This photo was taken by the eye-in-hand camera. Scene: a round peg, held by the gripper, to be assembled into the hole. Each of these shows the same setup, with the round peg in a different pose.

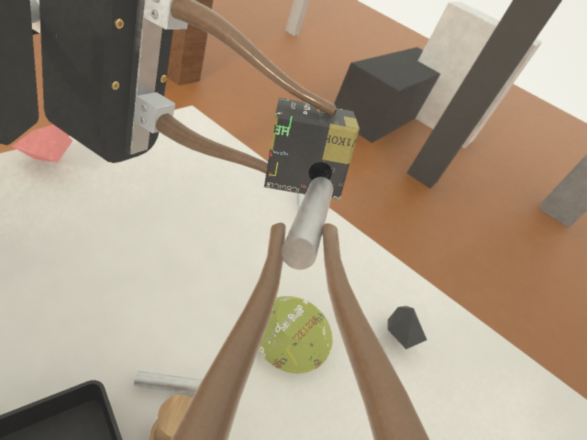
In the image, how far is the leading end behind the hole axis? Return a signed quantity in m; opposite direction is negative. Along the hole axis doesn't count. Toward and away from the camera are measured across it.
-0.0018
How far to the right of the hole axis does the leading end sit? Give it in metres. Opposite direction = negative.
-0.0001
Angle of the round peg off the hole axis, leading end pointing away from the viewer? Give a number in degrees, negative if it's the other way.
9
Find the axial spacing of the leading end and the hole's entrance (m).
0.0204

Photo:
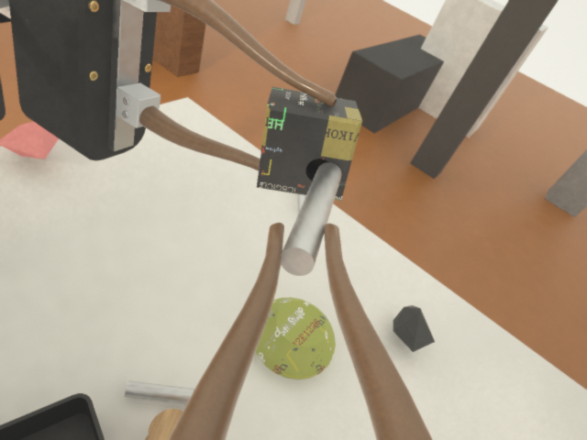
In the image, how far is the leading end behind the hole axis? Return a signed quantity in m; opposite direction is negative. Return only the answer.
0.0010
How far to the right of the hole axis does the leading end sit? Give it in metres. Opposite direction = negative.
0.0042
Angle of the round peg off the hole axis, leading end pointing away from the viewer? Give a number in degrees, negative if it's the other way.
2
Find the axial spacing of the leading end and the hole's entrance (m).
0.0017

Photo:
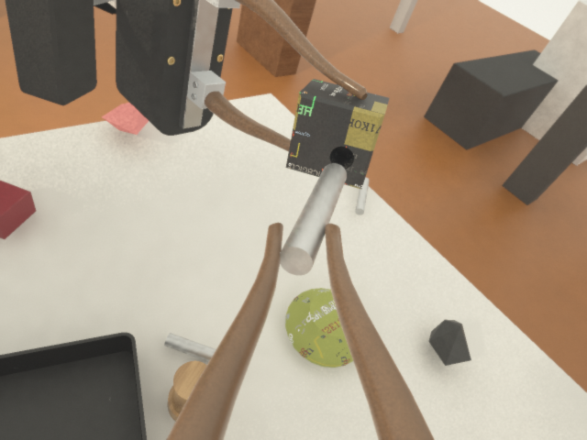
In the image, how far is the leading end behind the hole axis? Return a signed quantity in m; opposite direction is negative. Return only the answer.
0.0000
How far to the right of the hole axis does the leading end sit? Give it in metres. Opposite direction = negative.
0.0000
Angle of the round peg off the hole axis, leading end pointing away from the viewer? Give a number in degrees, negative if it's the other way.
0
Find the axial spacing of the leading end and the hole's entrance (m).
0.0188

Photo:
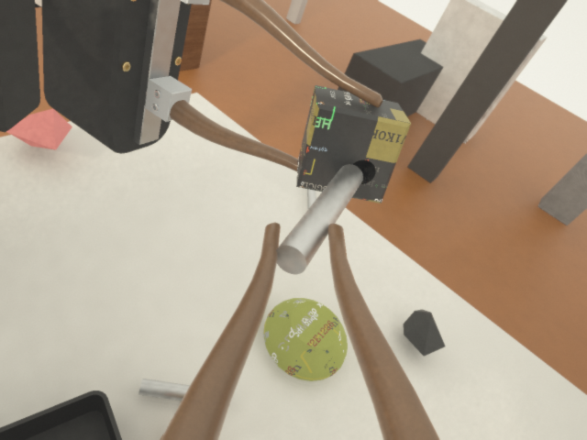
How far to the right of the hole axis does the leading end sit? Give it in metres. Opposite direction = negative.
-0.0050
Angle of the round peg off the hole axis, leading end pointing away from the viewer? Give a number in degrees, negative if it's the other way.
7
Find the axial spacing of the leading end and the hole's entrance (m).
0.0021

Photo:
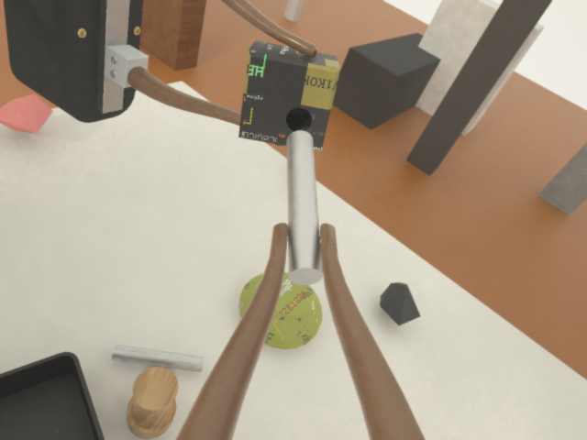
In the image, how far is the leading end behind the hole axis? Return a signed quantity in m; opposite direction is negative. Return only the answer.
0.0020
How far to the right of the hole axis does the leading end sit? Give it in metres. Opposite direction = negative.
0.0008
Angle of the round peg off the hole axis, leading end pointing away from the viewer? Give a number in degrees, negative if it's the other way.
-20
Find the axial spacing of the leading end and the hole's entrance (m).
0.0194

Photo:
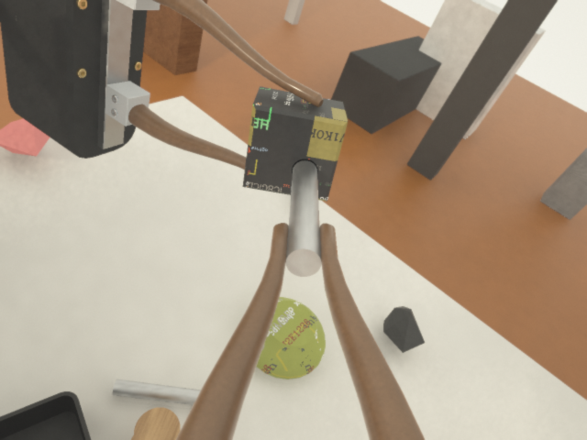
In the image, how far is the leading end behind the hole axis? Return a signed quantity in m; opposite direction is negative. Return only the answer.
0.0000
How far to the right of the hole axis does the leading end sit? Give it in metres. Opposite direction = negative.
0.0000
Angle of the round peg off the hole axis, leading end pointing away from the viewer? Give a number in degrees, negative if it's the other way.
0
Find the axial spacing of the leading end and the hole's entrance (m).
0.0009

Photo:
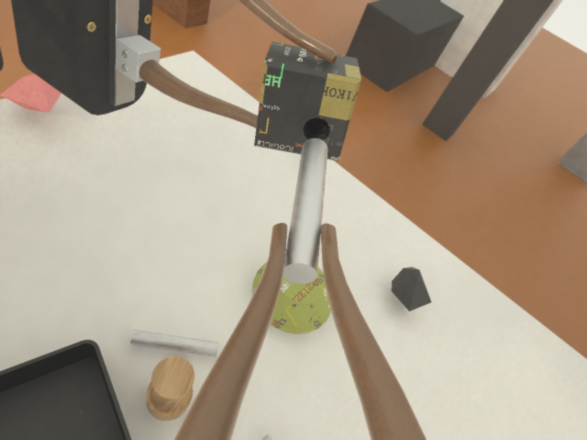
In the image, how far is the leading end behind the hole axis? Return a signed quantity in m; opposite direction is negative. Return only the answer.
0.0030
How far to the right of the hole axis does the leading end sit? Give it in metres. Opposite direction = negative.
-0.0004
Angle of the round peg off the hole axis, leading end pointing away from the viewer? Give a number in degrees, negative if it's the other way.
-9
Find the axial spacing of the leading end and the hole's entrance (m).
0.0110

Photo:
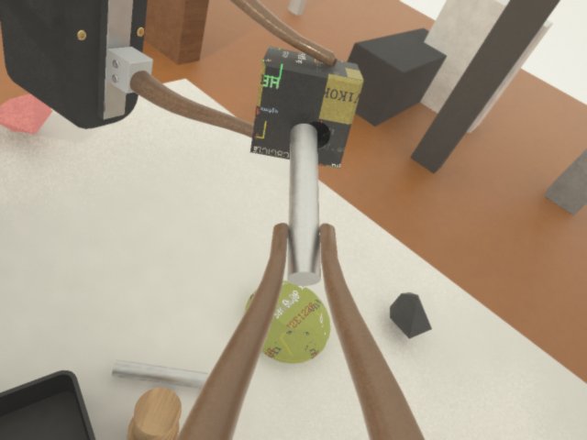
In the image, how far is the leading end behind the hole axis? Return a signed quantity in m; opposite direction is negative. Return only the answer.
-0.0020
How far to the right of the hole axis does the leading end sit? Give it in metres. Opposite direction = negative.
-0.0051
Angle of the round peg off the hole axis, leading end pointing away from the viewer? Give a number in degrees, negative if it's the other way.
-24
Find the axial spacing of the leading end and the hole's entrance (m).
0.0036
